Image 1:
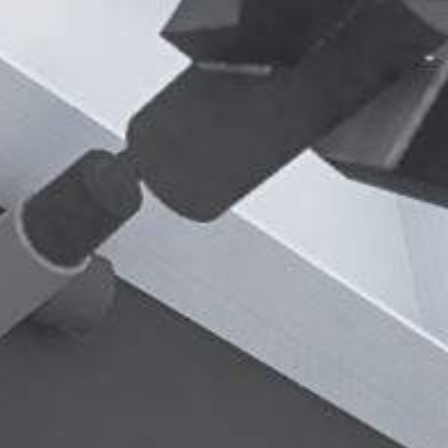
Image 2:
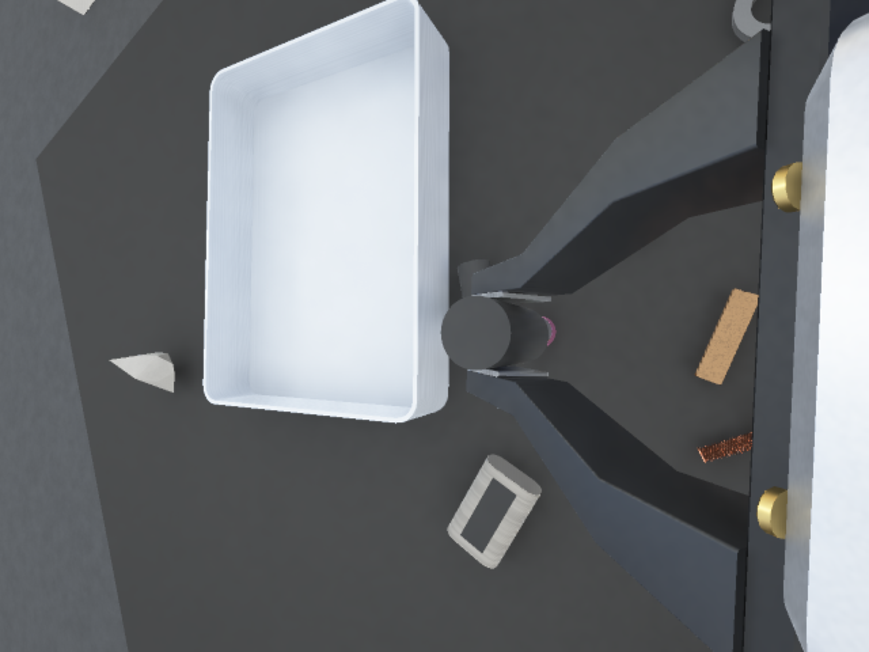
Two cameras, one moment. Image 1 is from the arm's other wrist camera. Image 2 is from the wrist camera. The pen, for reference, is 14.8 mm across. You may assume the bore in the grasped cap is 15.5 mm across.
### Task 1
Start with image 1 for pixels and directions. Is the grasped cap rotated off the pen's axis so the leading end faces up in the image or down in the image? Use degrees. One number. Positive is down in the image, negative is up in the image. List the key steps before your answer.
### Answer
Leading end at (176, 165)
30 mm back along its center line: (325, 41)
If it were straight, that would be at (325, 41)
The difference has a component of 0.0 px up in the image
At about 7.72 px/mm, that's 0.0 / 7.72 = 0.0 mm
Its back end leans asin(0.0 / 30) = 0° that way
Final answer: 0

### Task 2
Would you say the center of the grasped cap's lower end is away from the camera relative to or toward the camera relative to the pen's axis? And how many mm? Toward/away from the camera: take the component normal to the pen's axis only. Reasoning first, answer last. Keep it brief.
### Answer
Image 1: leading end at (176, 165), pen at (152, 146)
Image 2: leading end at (521, 335), pen at (489, 327)
Let g be the gap along the axis, d the offset away from image 1's camera, and s the offset downward in image 1
s ≈ 4.5 mm
In image 1 it looks 0.8 mm out along the axis: 0.84 g + 0.54 d - 0.01 s = 0.8
In image 2 it looks -11.0 mm out along the axis: 0.34 g + 0.87 d - 0.37 s = -11.0
Solving: g = 10.6 mm, d = -14.9 mm
Final answer: Toward, 14.9 mm

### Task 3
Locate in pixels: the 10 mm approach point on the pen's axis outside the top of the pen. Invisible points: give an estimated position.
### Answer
(192, 112)

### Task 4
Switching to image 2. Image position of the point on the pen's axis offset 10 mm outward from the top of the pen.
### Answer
(480, 326)

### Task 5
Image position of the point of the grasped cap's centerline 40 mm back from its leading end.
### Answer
(479, 333)

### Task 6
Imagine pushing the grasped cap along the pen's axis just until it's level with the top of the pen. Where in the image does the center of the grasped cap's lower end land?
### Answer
(528, 335)

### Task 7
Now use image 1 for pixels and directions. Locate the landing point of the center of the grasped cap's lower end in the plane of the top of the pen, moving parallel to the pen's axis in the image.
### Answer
(130, 203)
